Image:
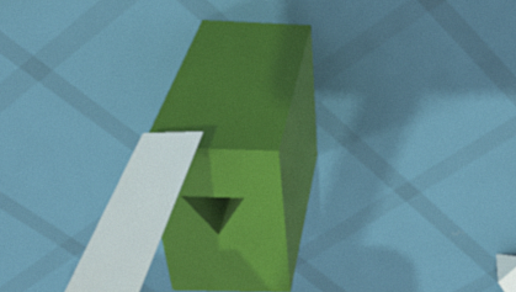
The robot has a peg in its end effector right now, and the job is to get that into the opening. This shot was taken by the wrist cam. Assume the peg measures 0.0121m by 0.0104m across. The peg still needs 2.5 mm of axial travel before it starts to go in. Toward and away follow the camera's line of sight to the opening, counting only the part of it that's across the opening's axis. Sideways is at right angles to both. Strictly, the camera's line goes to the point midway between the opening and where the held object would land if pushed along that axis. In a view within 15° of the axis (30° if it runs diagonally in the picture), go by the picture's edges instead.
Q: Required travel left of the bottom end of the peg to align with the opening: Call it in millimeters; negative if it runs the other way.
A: -11.7
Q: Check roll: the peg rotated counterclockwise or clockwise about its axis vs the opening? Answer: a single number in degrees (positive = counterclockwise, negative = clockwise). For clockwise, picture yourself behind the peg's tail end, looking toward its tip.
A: 5
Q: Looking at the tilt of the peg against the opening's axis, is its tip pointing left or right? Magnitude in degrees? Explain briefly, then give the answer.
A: Tip at (177, 145)
30 mm back along its center line: (129, 256)
If it were straight, that would be at (130, 255)
The difference has a component of 1.2 px left
At about 6.1 px/mm, that's 1.2 / 6.1 = 0.2 mm
Its tail end leans asin(0.2 / 30) = 0° that way
=> 0 degrees
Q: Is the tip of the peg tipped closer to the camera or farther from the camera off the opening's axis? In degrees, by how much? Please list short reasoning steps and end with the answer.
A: If it were straight, the peg would be seen about 43° from end-on
It's seen about 43° from end-on
Its tail end leans 43 - 43 = 0°
=> 0 degrees
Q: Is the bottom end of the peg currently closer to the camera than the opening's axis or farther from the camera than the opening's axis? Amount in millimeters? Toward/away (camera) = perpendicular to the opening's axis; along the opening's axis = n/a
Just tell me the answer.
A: 17.2 mm closer
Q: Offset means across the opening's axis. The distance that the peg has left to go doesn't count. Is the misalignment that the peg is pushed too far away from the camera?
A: No
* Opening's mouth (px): (214, 209)
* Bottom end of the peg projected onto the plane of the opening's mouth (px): (180, 137)
